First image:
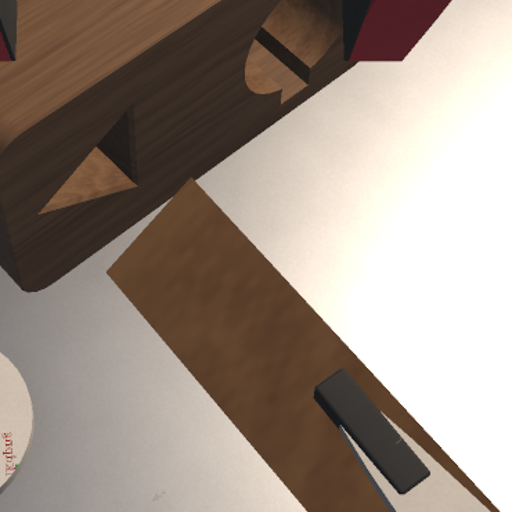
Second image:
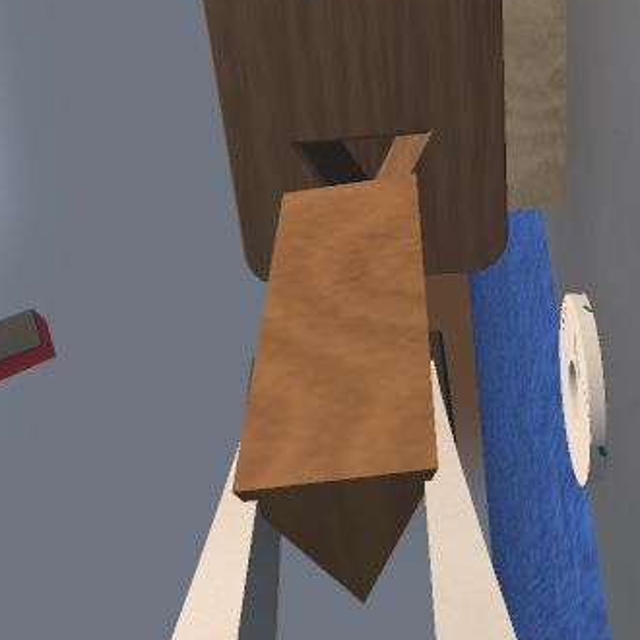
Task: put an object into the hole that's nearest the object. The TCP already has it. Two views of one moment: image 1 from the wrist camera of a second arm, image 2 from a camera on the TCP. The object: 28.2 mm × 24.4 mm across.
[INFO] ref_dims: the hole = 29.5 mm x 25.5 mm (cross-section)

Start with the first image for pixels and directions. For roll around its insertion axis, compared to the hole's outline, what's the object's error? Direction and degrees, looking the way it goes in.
Counterclockwise 4°
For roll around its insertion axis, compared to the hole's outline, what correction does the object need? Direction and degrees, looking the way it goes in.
Clockwise 4°
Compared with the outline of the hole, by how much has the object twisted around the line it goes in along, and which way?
Anticlockwise, 4°.
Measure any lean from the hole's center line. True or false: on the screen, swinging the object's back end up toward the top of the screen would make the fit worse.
False
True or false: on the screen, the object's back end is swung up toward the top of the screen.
False
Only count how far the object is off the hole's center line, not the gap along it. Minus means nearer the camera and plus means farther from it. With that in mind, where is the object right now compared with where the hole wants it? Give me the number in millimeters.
-1.6 mm
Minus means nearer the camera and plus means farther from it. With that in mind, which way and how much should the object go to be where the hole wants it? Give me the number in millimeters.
+1.6 mm
